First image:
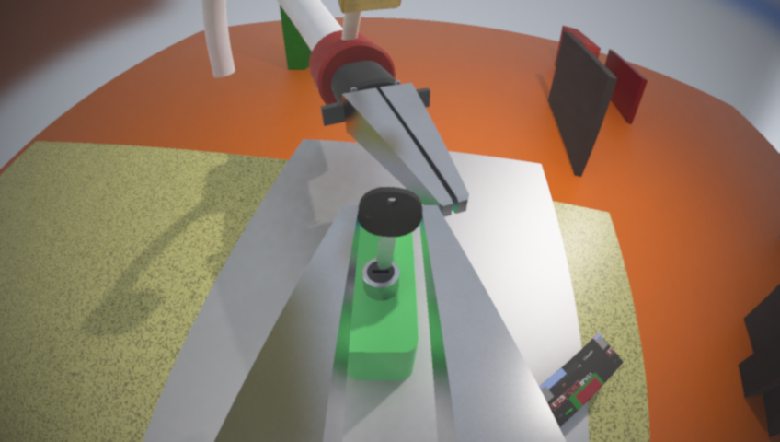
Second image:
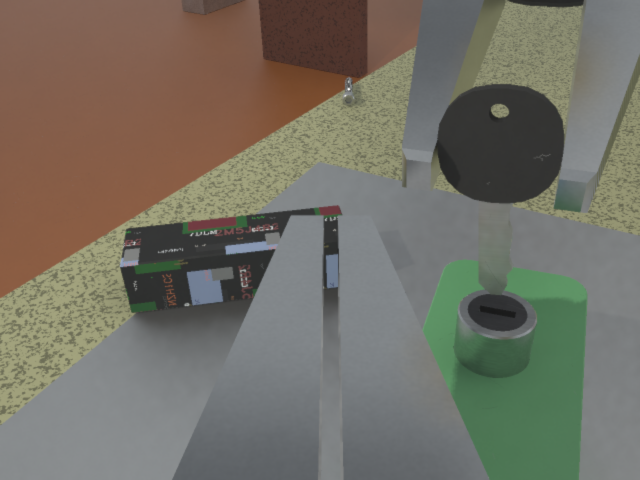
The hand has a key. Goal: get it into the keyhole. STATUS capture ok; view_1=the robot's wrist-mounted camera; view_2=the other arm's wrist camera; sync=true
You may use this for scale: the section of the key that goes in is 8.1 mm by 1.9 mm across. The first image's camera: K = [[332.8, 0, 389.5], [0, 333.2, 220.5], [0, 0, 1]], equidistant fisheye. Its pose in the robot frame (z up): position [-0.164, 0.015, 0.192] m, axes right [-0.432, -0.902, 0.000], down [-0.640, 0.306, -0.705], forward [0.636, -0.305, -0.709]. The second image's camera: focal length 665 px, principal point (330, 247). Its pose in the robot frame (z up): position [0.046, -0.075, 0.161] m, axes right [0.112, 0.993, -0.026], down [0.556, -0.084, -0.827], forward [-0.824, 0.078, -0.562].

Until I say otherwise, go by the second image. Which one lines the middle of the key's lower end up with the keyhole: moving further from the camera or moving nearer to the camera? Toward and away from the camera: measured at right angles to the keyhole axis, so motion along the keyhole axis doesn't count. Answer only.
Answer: Nearer
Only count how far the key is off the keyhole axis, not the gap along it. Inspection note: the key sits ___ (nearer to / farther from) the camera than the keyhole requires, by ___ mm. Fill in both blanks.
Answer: Farther from, 1.2 mm
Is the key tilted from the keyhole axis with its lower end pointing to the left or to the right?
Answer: Right
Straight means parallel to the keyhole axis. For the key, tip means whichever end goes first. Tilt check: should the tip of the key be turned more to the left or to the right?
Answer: left
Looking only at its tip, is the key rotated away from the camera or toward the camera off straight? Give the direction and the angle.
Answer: Toward the camera, 1.7°
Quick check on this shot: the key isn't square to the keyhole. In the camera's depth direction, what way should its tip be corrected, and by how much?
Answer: Away from the camera, 1.7°
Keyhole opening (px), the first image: (380, 271)
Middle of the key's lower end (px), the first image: (382, 267)
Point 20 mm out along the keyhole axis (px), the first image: (379, 245)
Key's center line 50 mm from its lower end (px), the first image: (393, 190)
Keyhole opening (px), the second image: (497, 311)
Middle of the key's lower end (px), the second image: (496, 292)
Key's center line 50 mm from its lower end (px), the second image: (500, 89)
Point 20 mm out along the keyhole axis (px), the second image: (507, 243)
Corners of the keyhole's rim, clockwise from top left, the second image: (480, 305), (516, 312), (514, 318), (478, 311)
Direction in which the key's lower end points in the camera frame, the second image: [0.11, 0.85, 0.51]
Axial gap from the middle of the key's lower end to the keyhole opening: 4.8 mm
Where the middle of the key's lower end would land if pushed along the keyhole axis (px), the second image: (493, 308)
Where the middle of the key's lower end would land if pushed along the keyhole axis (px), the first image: (382, 273)
